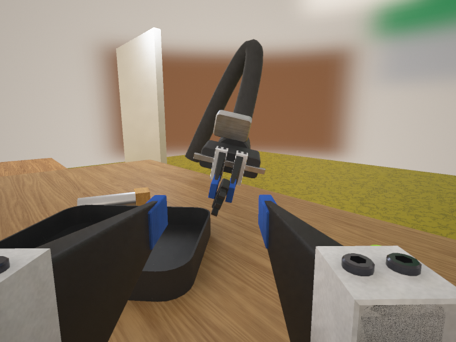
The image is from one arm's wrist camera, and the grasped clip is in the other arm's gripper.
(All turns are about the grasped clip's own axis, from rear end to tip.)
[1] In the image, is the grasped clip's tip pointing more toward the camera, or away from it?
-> Toward

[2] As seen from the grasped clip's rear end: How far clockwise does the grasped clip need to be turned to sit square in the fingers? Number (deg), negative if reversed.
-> 10

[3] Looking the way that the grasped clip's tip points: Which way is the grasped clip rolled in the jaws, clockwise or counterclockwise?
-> Counterclockwise

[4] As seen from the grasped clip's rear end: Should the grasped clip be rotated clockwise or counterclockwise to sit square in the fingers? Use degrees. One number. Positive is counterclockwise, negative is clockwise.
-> -10

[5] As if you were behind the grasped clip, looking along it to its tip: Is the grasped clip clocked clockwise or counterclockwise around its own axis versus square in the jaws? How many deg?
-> Counterclockwise, 10°
